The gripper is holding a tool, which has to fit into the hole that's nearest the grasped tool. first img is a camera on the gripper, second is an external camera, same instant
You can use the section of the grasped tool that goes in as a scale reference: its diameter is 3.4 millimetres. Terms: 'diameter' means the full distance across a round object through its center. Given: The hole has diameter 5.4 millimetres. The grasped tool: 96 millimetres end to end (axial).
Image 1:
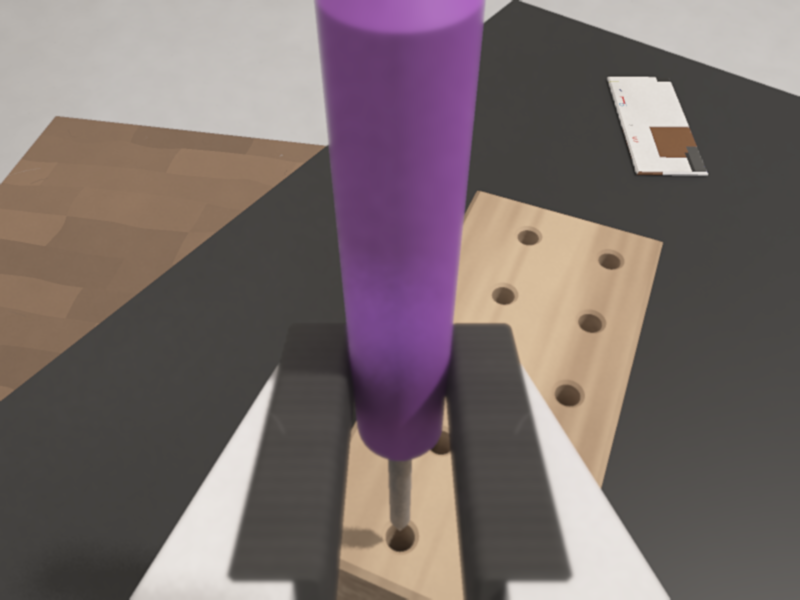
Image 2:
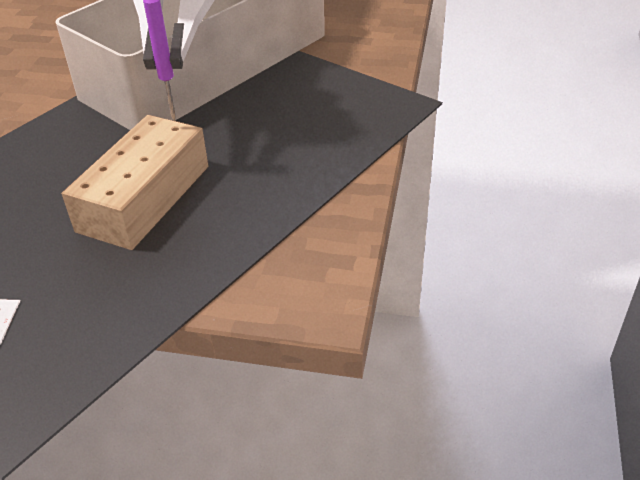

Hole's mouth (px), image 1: (400, 535)
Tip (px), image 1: (399, 529)
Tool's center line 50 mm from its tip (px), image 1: (399, 367)
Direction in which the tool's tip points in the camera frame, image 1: [0.00, 0.63, 0.78]
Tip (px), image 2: (174, 121)
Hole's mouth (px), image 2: (175, 128)
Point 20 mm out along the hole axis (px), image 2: (171, 105)
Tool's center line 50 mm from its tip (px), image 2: (162, 60)
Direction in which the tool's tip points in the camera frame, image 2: [0.03, 0.74, 0.67]
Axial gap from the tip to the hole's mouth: 5.6 mm
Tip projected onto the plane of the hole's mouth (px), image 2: (175, 127)
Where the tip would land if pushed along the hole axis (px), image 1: (399, 540)
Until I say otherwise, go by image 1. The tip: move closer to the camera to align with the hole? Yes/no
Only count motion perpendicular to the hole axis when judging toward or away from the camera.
No
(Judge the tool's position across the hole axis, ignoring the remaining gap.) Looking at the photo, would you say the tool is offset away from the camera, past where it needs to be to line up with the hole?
No
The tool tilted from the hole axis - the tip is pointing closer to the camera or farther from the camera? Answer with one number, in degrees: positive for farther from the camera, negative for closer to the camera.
0
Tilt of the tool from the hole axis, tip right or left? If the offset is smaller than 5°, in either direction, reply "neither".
neither
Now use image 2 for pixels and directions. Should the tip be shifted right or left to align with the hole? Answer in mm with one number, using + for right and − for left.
-0.3
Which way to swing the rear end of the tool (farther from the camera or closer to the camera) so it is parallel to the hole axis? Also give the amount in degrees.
0°
